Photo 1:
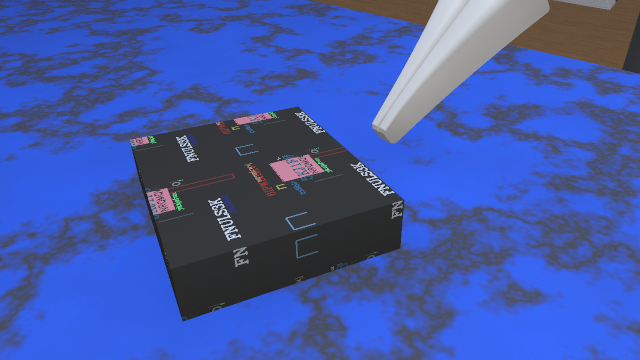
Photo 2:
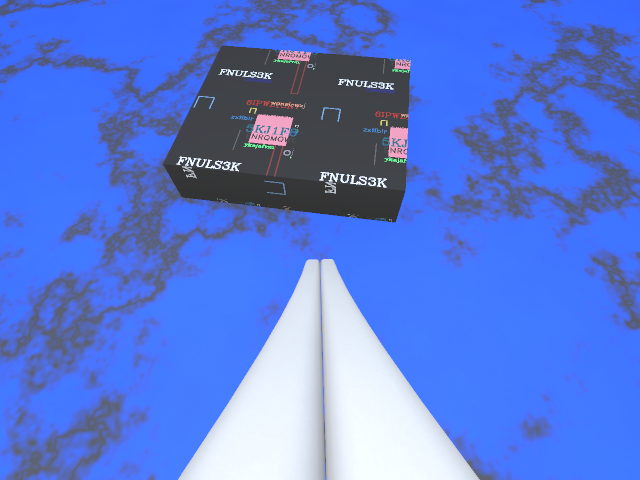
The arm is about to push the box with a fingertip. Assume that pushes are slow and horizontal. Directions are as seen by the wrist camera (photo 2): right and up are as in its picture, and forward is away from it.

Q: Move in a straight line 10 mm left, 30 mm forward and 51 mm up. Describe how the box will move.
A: It slides along with almost no turn.

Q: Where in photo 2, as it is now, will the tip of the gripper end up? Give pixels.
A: (301, 169)
